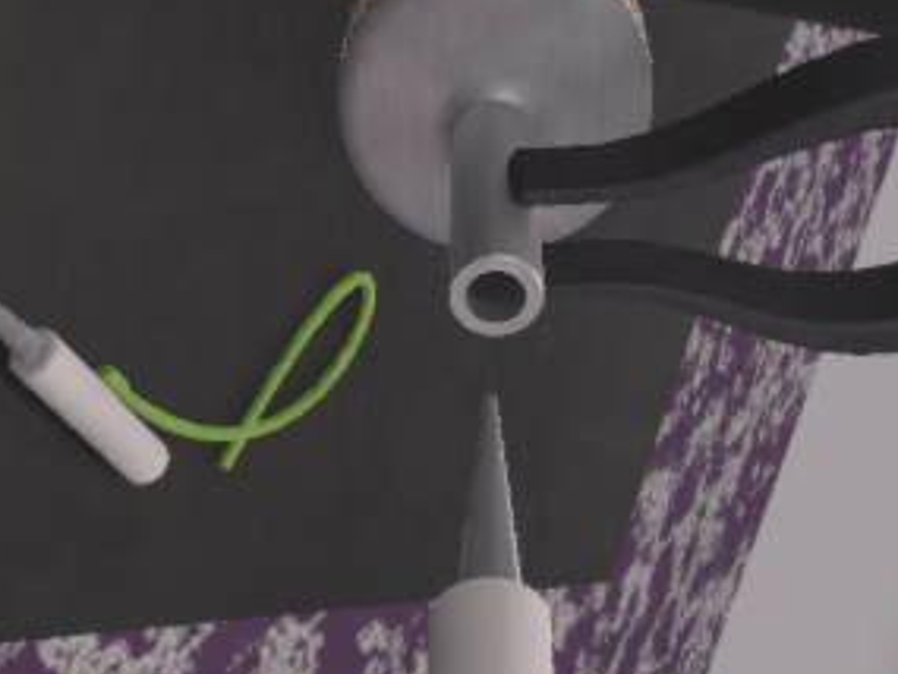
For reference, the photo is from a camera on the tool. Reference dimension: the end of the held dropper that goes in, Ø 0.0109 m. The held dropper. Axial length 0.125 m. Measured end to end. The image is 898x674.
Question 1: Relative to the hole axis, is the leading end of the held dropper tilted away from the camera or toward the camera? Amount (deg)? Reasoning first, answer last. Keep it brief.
If it were straight, the held dropper would be seen about 41° from end-on
It's seen about 39° from end-on
Its rear end leans 41 - 39 = 2° toward the camera, so its leading end points away from the camera
Answer: away, 2 deg
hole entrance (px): [495, 297]
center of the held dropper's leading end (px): [490, 399]
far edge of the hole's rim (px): [495, 323]

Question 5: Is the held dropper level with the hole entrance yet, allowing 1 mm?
no
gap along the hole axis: 26.6 mm
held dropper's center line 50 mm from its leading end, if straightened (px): [489, 621]
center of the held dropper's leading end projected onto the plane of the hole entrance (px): [490, 302]
